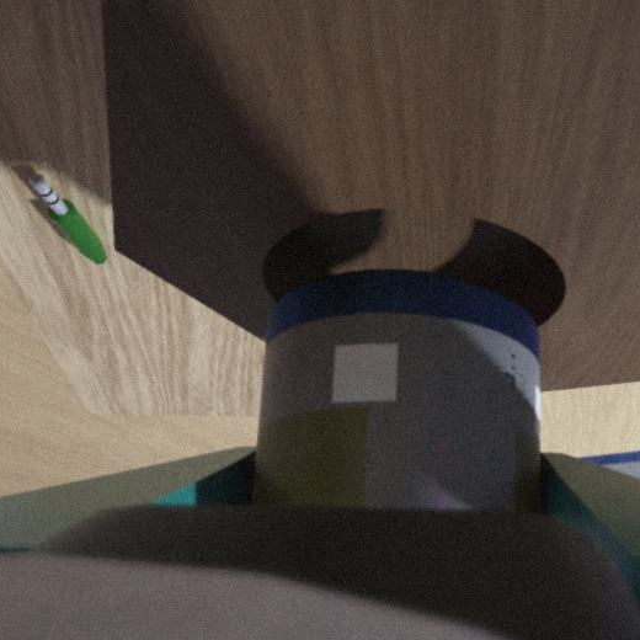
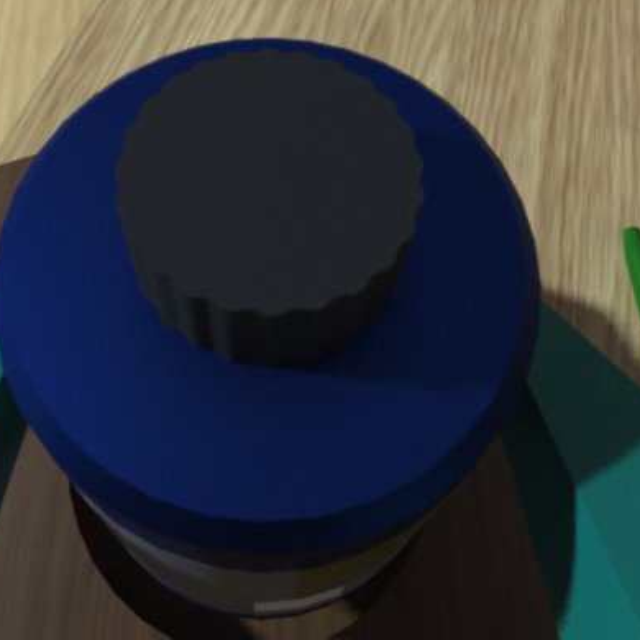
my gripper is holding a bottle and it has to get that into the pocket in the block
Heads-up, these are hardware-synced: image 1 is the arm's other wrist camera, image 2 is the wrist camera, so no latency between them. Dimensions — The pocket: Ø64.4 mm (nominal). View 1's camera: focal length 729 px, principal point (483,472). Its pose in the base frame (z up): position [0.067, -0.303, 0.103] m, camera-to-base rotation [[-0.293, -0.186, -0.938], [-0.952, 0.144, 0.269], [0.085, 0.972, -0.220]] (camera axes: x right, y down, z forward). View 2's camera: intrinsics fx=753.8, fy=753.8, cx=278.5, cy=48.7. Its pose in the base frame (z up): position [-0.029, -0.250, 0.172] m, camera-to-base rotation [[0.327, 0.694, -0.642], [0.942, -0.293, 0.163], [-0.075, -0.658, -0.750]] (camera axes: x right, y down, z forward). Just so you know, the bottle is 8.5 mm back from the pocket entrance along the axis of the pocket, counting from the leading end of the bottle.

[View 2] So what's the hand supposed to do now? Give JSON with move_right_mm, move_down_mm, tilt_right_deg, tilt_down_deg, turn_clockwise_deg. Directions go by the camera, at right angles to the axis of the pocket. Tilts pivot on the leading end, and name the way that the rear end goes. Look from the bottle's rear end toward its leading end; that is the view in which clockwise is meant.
{"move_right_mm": -2.0, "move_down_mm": -0.1, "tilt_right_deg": 0, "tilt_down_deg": 0, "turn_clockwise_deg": 0}
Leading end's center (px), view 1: (406,330)
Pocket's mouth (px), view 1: (416,293)
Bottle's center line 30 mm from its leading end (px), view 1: (401,466)
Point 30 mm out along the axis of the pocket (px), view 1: (412,426)
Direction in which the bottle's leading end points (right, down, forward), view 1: [0.01, -0.97, 0.22]
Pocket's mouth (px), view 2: (253,423)
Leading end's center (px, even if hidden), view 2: (265,409)
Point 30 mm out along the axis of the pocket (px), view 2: (251,365)
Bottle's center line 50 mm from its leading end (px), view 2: (267,282)
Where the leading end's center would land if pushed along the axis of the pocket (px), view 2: (264,423)
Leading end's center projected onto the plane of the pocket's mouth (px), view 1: (407,293)
